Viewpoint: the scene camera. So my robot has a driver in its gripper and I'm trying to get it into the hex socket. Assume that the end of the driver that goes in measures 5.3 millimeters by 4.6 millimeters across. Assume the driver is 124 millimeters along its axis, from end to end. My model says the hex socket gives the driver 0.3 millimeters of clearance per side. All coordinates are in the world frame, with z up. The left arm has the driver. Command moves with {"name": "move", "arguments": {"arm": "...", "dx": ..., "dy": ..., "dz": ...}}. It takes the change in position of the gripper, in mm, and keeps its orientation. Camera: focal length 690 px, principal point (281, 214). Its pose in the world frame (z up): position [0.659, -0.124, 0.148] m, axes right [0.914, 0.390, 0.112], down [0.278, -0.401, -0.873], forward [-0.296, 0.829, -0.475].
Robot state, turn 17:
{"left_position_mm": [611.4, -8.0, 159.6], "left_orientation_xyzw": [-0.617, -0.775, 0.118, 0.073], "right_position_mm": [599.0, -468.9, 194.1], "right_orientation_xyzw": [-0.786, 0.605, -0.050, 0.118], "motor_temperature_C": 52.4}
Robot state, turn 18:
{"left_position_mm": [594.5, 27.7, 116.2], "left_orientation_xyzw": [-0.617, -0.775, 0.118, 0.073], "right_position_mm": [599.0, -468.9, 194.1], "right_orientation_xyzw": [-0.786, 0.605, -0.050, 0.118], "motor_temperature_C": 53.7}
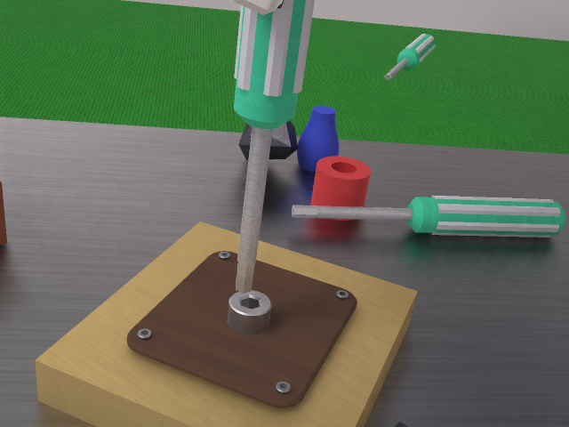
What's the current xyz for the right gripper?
[599.0, -468.9, 194.1]

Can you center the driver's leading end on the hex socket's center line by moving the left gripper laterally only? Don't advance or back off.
{"name": "move", "arguments": {"arm": "left", "dx": 2.0, "dy": 1.7, "dz": 0.0}}

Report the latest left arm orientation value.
[-0.617, -0.775, 0.118, 0.073]

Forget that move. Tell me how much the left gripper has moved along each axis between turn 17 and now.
[-16.9, 35.7, -43.4]
